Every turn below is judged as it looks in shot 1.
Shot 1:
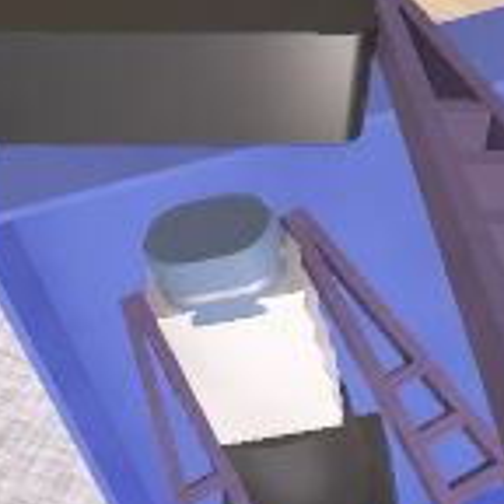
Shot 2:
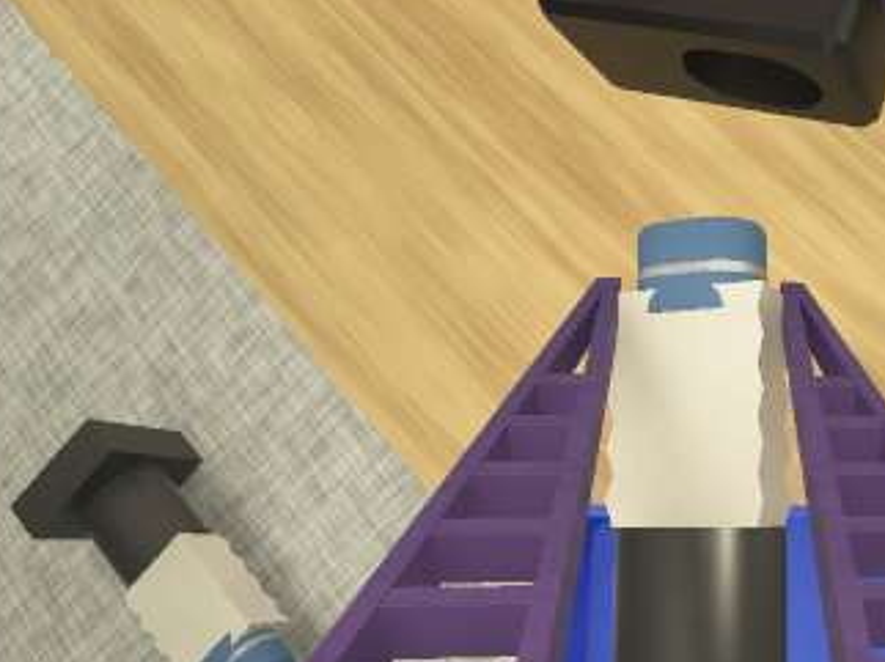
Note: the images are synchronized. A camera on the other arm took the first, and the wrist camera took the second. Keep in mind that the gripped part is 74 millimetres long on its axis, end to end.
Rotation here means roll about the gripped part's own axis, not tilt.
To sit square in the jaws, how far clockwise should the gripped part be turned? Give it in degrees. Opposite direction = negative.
-23

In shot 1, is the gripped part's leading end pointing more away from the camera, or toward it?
Toward

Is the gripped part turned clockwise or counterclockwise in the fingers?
Clockwise
